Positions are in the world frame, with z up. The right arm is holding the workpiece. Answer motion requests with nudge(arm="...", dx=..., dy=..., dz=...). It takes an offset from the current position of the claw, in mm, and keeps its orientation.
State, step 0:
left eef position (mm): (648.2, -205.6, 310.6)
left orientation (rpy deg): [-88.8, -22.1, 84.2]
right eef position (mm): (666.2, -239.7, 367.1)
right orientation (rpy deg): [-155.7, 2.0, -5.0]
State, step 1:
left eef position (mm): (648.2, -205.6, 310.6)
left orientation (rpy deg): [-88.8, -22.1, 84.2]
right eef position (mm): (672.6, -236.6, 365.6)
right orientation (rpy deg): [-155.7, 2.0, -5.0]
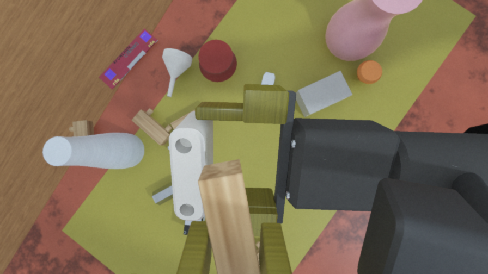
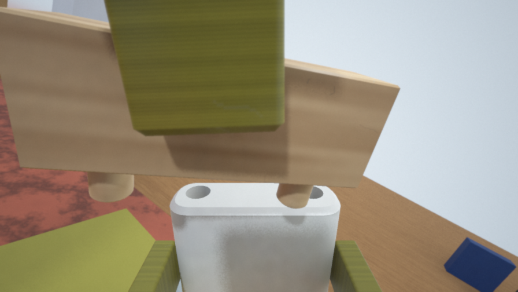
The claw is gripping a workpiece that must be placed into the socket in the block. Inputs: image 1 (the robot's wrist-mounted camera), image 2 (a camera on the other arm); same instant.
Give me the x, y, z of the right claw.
(672.6, -236.6, 365.6)

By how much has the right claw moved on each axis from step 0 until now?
(6.4, 3.1, -1.5)
